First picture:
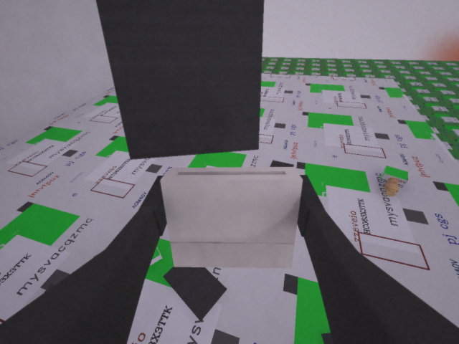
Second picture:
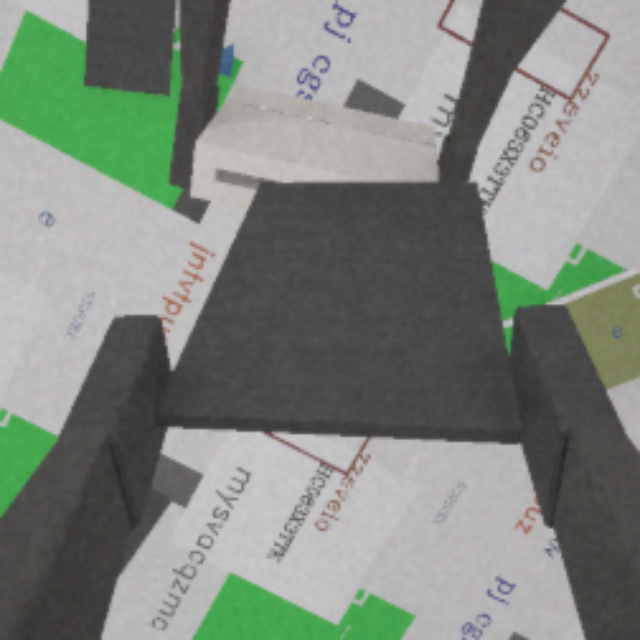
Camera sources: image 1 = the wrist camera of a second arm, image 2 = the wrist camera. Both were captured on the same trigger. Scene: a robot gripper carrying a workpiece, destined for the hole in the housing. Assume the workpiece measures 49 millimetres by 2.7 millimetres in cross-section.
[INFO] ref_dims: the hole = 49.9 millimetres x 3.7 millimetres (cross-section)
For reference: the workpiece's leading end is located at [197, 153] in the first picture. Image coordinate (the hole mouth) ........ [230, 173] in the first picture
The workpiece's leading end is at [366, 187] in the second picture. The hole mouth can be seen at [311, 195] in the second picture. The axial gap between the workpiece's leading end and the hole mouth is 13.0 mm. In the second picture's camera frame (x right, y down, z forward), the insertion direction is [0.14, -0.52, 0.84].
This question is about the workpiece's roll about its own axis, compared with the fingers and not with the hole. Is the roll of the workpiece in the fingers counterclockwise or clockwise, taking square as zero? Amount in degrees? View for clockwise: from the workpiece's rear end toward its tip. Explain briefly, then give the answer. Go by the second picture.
Across its tip, its midline runs from [261, 187] to [477, 186]
Square in the fingers, that would run from [261, 187] to [477, 186]
So it's rolled about 0°
Answer: 0°
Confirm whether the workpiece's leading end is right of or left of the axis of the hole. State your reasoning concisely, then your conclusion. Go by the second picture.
Tip at [366, 187], hole at [311, 195]
Gap along the axis ≈ 13.0 mm
Pushed straight in, it lands at [369, 165]
Its miss has a component of 50.2 px right
Scale that way ≈ 4.06 px/mm
Offset = 50.2 / 4.06 = 12.4 mm
Answer: Right
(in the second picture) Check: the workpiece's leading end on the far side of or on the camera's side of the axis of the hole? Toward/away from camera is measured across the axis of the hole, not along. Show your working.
The second picture: tip at [366, 187], hole at [311, 195]
The first picture: tip at [197, 153], hole at [230, 173]
Let g be the gap along the axis, d the offset away from the second picture's camera, and s the offset to the right in the second picture
s ≈ 12.4 mm
In the second picture it looks -5.4 mm out along the axis: 0.42 g + 0.9 d - 0.07 s = -5.4
In the first picture it looks 7.9 mm out along the axis: 0.92 g + 0.39 d + 0.02 s = 7.9
Solving: g = 13.0 mm, d = -11.1 mm
Answer: Camera's side
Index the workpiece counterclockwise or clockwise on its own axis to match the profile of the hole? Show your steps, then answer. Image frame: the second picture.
Across its tip, its midline runs from [261, 187] to [477, 186]
Matched to the hole, that would run from [261, 164] to [472, 210]
So it's rolled about 13° counterclockwise
Answer: Clockwise
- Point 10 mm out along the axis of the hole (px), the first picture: [230, 152]
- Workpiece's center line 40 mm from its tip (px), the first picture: [187, 32]
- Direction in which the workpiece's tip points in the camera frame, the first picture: [0.02, 0.92, 0.38]
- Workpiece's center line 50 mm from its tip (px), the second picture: [349, 304]
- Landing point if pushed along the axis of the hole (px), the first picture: [200, 183]
